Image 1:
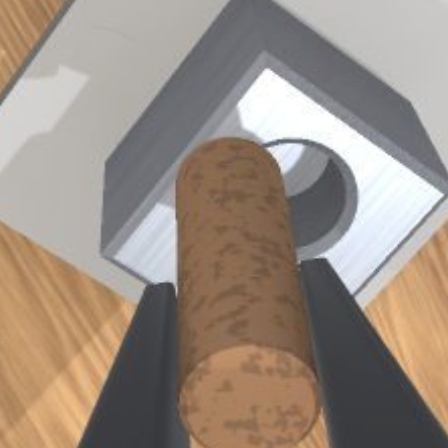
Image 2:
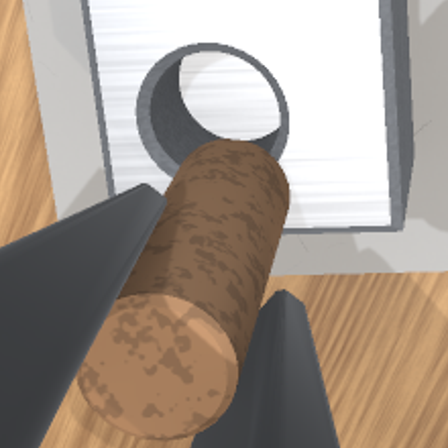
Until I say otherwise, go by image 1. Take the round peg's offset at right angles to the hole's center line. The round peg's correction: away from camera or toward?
Away from the camera.
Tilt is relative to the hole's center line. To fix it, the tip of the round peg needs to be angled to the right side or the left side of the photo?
It needs to be angled to the left side.
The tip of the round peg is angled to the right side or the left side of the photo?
It is angled to the right side.
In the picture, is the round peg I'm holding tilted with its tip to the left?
No
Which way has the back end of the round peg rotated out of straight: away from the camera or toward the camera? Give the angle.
Away from the camera, 2.0°
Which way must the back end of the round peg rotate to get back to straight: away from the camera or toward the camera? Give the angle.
Toward the camera, 2.0°
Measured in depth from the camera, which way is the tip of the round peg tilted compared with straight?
Toward the camera
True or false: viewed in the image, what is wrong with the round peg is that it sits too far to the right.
False
